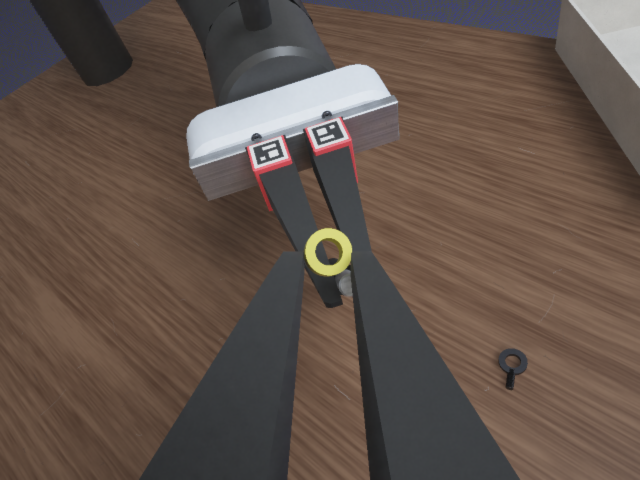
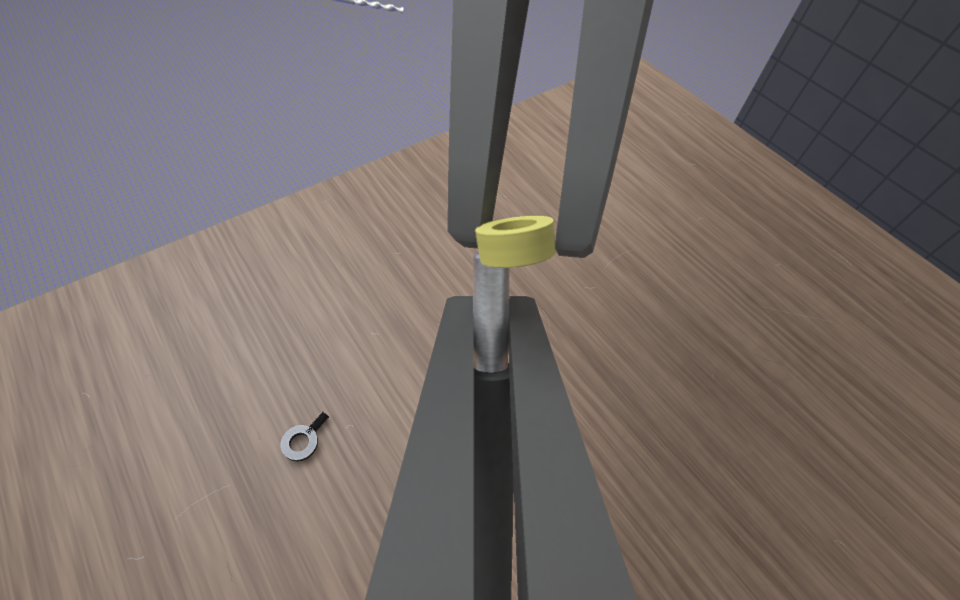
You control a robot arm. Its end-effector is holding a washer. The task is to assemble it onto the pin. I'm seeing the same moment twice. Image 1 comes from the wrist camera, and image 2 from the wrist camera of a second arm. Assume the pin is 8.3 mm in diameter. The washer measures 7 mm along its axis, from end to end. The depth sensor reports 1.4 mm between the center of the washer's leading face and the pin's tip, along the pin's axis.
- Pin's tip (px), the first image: [351, 285]
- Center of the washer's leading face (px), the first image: [325, 253]
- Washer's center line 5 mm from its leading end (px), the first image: [328, 252]
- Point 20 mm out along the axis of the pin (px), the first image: [357, 291]
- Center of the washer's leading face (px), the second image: [518, 257]
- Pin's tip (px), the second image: [491, 253]
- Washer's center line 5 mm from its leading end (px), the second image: [515, 232]
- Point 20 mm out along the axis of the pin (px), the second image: [492, 161]
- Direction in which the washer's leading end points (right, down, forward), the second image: [0.15, 0.93, 0.33]
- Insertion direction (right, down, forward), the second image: [0.00, 0.97, 0.26]
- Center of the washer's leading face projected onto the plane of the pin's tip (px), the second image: [517, 264]
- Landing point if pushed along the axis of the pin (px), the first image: [325, 253]

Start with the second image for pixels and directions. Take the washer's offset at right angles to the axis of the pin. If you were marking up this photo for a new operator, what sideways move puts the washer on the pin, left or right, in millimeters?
Left, 5.6 mm

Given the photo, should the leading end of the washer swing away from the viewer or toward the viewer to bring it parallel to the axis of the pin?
Toward

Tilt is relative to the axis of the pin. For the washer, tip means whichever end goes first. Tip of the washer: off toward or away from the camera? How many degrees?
Away, 5.0°

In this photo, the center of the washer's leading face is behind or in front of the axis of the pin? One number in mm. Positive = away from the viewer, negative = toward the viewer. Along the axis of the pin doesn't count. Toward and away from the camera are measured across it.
-12.7

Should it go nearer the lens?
No

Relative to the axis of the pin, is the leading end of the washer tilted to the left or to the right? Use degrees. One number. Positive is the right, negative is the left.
8.2

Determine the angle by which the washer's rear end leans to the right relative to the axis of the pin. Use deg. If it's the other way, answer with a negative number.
-8.2

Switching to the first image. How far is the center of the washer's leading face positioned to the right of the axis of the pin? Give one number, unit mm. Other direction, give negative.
-8.6

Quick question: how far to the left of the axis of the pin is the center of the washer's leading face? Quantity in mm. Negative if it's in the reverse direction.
8.6
